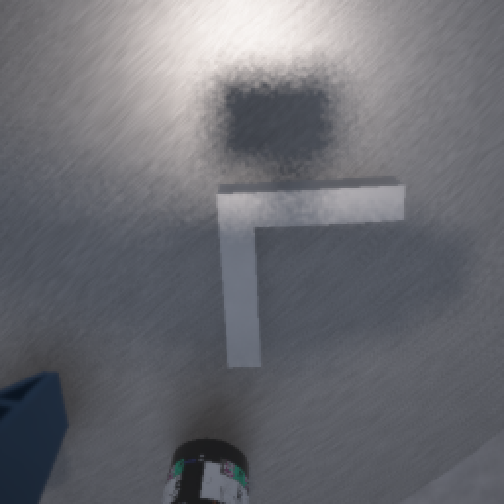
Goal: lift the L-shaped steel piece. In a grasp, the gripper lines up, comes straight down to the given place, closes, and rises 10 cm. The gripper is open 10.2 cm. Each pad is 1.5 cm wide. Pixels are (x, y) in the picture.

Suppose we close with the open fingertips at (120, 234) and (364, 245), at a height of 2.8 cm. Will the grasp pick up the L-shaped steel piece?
No.
